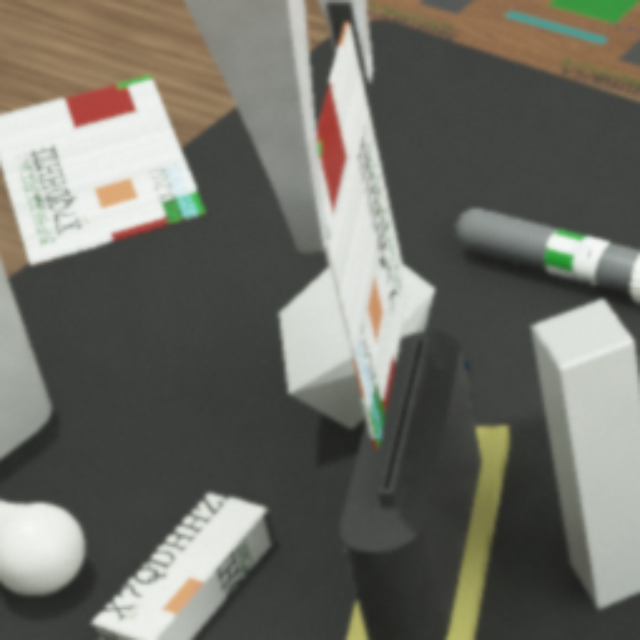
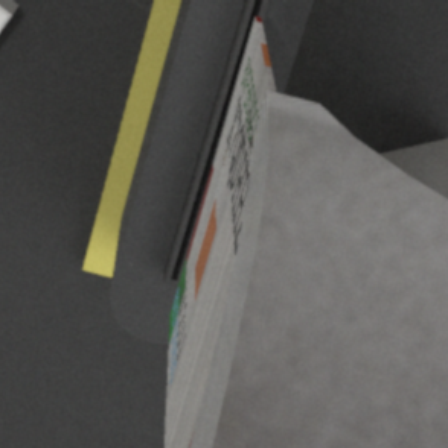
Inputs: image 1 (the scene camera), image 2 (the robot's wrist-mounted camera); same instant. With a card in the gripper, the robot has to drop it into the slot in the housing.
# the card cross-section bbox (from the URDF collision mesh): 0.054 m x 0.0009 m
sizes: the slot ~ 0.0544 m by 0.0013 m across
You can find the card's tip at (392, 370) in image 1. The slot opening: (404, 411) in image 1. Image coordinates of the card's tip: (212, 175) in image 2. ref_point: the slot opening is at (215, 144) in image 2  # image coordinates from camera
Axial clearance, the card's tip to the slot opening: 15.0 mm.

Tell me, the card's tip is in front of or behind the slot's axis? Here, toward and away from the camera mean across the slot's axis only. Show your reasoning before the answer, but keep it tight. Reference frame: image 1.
Image 1: tip at (392, 370), slot at (404, 411)
Image 2: tip at (212, 175), slot at (215, 144)
Let g be the gap along the axis, d the offset away from image 1's camera, and s the offset to the right in image 1
s ≈ -0.7 mm
In image 1 it looks 10.6 mm out along the axis: 0.75 g + 0.66 d = 10.6
In image 2 it looks 5.0 mm out along the axis: 0.28 g - 0.96 d + 0.05 s = 5.0
Solving: g = 14.9 mm, d = -0.9 mm
=> In front
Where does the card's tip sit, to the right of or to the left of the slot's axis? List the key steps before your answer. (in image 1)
Tip at (392, 370), slot at (404, 411)
Gap along the axis ≈ 15.0 mm
Pushed straight in, it lands at (401, 414)
Its miss has a component of 2.9 px to the left
Scale that way ≈ 4.08 px/mm
Offset = 2.9 / 4.08 = 0.7 mm
=> Left
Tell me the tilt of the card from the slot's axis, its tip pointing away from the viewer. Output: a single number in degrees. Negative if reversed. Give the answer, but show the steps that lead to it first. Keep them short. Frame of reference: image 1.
Tip at (392, 370)
50 mm back along its center line: (356, 215)
If it were straight, that would be at (356, 210)
The difference has a component of 5.1 px toward the viewer
At about 2.56 px/mm, that's 5.1 / 2.56 = 2.0 mm
Its rear end leans asin(2.0 / 50) = 2° that way, so its tip points away from the viewer
=> 2
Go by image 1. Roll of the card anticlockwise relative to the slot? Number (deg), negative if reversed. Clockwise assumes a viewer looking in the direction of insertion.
1
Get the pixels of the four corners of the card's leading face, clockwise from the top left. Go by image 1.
(404, 299), (407, 299), (379, 445), (375, 445)
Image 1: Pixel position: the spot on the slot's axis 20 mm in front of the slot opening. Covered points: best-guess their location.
(391, 351)
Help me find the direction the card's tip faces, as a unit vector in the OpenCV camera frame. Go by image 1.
[0.03, 0.77, 0.64]
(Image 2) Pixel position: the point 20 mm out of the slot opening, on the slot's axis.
(217, 178)
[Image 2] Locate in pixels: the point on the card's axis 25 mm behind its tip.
(214, 232)
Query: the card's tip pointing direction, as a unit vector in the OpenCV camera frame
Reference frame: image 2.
[0.03, -0.48, 0.88]
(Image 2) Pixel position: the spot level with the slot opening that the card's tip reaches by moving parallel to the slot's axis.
(211, 149)
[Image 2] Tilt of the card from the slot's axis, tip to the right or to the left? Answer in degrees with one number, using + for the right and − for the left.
0
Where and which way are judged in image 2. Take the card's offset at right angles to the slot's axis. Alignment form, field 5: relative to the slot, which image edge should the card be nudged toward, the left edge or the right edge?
Right edge
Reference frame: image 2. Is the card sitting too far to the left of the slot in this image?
Yes
